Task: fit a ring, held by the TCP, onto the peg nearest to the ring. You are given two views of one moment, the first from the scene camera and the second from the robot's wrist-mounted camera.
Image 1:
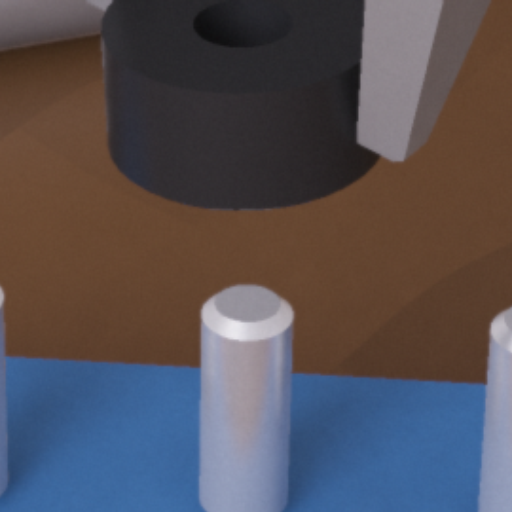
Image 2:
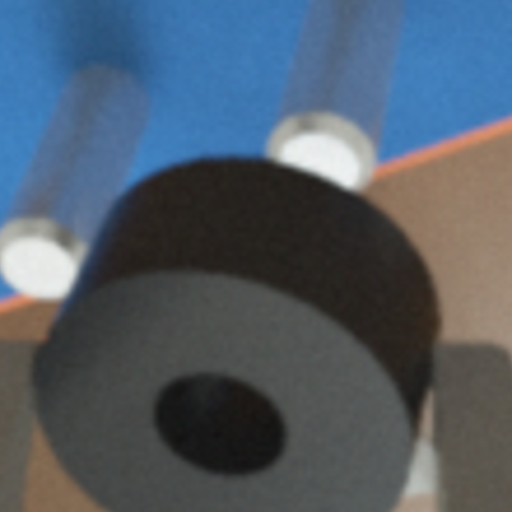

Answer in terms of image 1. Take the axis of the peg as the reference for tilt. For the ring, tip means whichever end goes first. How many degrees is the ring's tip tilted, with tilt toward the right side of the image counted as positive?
2.7°

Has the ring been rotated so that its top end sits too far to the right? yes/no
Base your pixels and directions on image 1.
no

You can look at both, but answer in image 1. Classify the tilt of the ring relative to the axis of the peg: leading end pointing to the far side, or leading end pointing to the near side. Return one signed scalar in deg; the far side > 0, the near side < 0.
-2.1

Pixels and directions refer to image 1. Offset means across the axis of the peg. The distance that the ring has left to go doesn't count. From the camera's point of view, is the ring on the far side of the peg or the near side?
The far side
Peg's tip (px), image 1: (247, 303)
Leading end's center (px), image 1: (247, 139)
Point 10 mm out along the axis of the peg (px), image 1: (249, 234)
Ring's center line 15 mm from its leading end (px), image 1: (243, 27)
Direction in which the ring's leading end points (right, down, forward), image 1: [-0.01, 0.82, 0.57]
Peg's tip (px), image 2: (318, 166)
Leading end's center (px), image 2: (263, 299)
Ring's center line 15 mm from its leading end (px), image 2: (221, 421)
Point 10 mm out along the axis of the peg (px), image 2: (303, 231)
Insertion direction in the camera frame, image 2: [0.13, -0.46, 0.88]
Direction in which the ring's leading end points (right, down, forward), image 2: [0.19, -0.45, 0.87]
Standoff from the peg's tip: 21.7 mm
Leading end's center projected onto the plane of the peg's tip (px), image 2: (301, 150)
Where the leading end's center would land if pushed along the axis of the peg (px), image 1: (244, 291)
